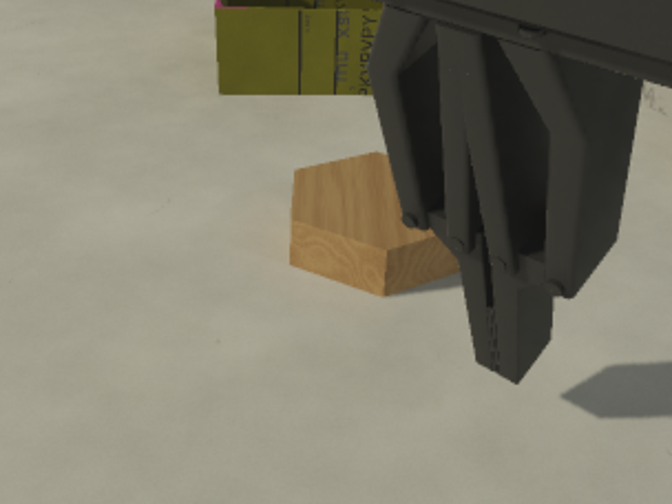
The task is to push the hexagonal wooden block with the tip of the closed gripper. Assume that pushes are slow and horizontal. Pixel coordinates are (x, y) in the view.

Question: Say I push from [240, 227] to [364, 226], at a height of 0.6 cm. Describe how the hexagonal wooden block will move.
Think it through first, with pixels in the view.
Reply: In the view, it goes mostly right.
The center of mass is at [379, 218]. Projected to the push's height, it's at [378, 226].
The push's line passes through the center of mass.
Pushing right, through the center of mass, slides it with almost no turn.
Answer: It slides along with almost no turn.
